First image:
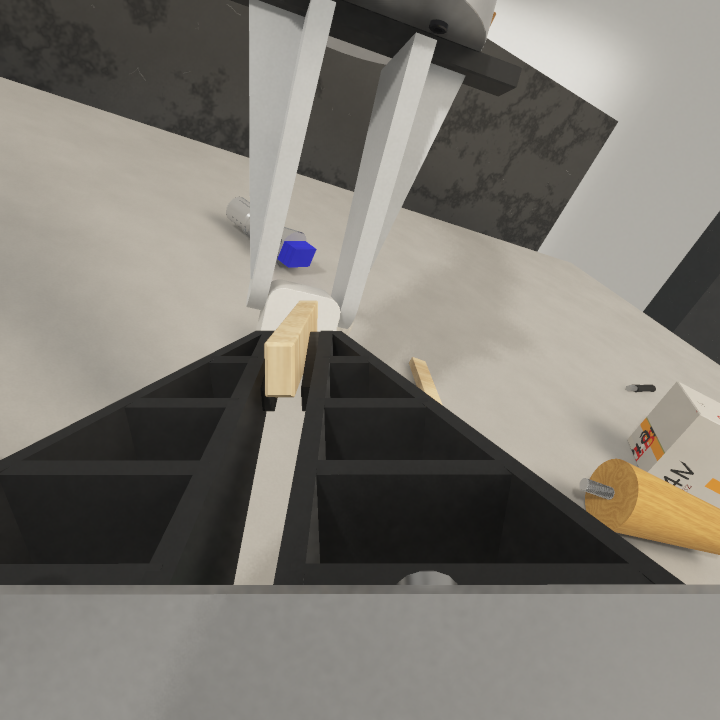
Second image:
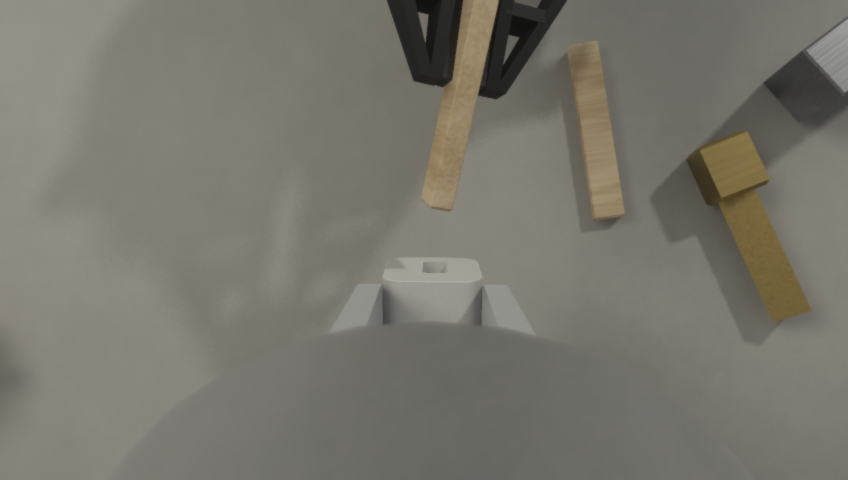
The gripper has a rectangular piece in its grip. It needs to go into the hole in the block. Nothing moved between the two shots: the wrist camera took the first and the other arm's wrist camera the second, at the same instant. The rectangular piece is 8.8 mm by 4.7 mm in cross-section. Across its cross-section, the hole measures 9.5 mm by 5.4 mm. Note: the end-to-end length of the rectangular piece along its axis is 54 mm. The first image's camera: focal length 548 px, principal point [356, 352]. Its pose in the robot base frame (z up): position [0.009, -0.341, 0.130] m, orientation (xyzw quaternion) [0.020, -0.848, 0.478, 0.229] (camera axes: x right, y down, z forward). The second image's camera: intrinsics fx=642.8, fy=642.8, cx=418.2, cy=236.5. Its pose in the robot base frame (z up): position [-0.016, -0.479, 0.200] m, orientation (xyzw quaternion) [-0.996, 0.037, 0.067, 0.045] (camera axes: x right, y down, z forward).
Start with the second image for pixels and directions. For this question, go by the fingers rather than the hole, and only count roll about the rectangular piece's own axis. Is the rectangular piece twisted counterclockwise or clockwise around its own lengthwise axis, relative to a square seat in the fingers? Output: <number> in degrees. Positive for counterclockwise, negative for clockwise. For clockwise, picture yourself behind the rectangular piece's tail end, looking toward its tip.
-1
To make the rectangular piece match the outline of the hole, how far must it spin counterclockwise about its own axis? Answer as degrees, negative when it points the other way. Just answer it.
-13
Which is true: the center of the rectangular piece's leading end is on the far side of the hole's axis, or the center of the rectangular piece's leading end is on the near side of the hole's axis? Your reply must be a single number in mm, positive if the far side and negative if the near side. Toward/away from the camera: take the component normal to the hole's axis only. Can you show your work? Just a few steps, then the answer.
The second image: tip at [435, 206], hole at [435, 267]
The first image: tip at [308, 317], hole at [296, 333]
Let g be the gap along the axis, d the offset away from the second image's camera, and s the offset to the right in the second image
s ≈ 0.1 mm
In the second image it looks 12.3 mm out along the axis: 0.97 g + 0.25 d = 12.3
In the first image it looks -2.5 mm out along the axis: 0.25 g + 0.8 d - 0.55 s = -2.5
Solving: g = 14.6 mm, d = -7.6 mm
Final answer: -7.6
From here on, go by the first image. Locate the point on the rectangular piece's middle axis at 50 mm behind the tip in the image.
[282, 364]
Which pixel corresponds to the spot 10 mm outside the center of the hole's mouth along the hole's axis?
[299, 341]
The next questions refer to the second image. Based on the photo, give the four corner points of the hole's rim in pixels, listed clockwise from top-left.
[423, 261], [447, 262], [448, 272], [422, 272]
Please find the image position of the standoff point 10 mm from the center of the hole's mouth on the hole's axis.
[435, 222]
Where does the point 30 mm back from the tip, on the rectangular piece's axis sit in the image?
[468, 55]
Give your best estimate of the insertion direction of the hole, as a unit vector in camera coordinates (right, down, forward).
[0.00, 0.98, 0.20]
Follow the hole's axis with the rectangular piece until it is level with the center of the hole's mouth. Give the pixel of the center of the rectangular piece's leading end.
[435, 276]
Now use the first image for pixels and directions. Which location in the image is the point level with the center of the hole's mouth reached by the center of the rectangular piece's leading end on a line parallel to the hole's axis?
[302, 306]
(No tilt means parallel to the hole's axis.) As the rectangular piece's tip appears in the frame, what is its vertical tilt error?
Tip tilted down
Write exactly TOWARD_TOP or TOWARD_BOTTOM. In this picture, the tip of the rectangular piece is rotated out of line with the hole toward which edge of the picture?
TOWARD_BOTTOM
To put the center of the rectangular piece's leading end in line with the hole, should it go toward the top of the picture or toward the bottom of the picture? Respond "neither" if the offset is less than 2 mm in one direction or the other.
Down
